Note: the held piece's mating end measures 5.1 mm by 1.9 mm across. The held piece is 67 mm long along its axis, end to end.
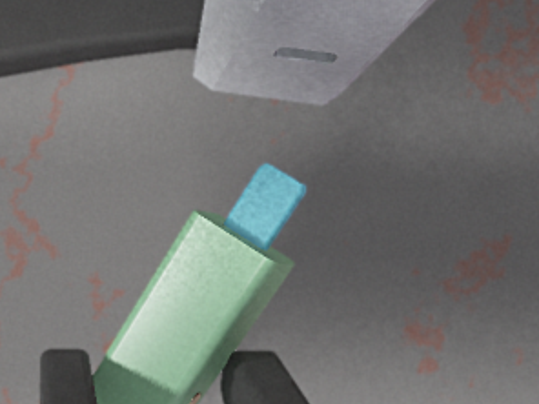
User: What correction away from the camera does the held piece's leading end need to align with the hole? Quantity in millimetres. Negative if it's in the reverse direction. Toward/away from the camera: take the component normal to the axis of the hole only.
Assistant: 2.5

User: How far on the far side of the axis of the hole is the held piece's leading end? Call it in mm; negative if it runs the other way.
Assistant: -2.5
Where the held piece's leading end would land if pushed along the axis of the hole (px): [307, 45]

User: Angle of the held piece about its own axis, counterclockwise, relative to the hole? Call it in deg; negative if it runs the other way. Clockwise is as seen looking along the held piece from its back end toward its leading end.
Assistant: 26
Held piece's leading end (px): [285, 174]
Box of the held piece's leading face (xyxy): [264, 162, 307, 186]
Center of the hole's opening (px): [305, 55]

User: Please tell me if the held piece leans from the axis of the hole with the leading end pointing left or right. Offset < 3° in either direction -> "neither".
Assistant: Right

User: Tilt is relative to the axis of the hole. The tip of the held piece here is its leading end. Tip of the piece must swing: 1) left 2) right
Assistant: 1

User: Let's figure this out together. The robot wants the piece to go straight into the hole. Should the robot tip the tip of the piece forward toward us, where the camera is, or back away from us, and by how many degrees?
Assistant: Back away from us, 19 degrees.

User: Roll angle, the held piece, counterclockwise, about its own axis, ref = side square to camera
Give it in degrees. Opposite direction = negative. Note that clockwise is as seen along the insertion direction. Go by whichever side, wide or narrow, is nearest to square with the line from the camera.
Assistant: 16
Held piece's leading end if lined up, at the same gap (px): [284, 181]
